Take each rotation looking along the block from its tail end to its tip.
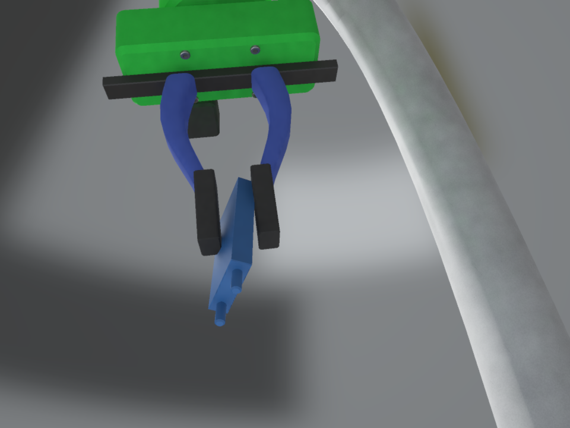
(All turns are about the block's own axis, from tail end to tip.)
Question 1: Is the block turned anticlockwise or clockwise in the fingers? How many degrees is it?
Anticlockwise, 23 deg
